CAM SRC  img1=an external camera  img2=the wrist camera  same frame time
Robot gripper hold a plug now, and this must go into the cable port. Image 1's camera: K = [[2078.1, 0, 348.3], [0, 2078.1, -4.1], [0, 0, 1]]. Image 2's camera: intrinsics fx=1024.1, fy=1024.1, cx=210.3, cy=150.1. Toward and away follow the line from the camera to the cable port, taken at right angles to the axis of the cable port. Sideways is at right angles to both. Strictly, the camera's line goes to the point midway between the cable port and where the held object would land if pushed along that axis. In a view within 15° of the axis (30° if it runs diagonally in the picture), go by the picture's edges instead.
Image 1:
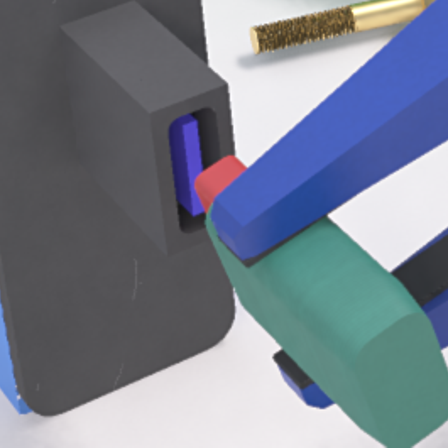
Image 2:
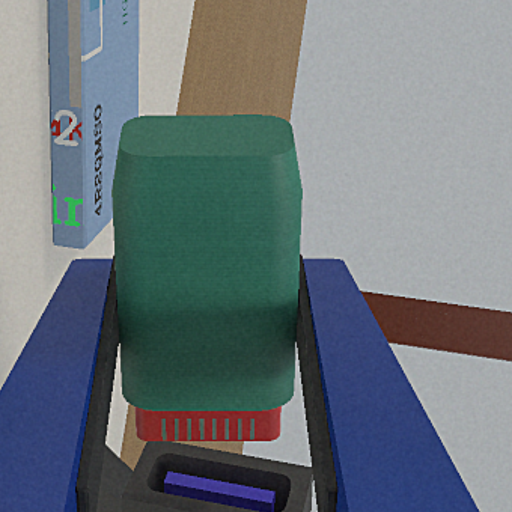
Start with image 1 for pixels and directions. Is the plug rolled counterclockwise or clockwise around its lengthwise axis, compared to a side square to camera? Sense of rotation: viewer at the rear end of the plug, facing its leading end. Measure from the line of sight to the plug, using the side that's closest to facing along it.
clockwise

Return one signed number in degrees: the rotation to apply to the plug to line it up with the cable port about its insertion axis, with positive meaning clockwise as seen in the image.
15

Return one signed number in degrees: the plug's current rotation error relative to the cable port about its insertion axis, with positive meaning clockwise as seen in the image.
-15

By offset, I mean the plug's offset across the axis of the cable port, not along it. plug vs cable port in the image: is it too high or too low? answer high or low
low

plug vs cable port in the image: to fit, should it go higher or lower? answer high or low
high

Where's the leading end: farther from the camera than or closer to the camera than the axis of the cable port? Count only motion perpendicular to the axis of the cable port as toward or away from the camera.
farther

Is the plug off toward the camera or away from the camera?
away from the camera
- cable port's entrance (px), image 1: [197, 171]
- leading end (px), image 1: [233, 214]
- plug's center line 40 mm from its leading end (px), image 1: [397, 373]
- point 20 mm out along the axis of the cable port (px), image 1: [270, 242]
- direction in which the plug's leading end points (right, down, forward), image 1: [-0.53, -0.40, 0.75]
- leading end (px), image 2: [208, 424]
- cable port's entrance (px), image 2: [219, 482]
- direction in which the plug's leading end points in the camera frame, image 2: [0.00, 0.90, 0.44]
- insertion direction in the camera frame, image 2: [0.00, 0.90, 0.44]
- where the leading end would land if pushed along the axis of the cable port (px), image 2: [208, 480]
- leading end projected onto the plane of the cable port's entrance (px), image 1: [198, 180]
